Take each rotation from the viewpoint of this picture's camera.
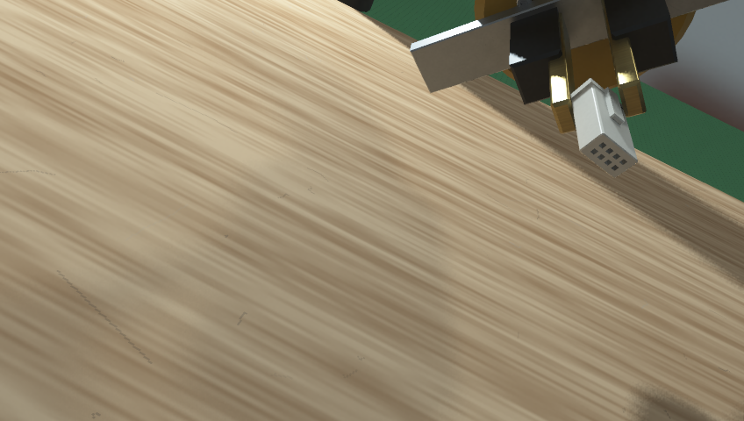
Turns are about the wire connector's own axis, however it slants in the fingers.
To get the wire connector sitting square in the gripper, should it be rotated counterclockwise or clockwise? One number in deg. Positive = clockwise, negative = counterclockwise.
28
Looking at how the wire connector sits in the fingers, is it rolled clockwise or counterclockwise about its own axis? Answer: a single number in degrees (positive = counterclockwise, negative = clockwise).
28
